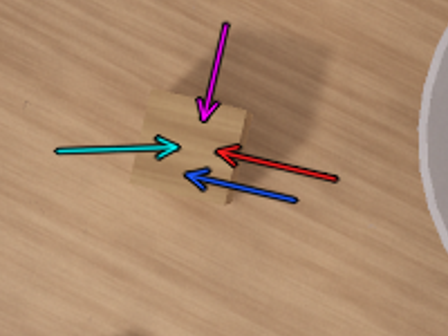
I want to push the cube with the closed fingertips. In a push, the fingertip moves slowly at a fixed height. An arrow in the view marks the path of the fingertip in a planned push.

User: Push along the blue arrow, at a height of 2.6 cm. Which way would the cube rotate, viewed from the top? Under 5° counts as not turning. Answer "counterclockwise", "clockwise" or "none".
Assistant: clockwise

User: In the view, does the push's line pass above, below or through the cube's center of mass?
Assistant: Below it

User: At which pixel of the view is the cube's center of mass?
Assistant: [193, 147]

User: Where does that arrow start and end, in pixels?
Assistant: From [294, 200] to [188, 175]
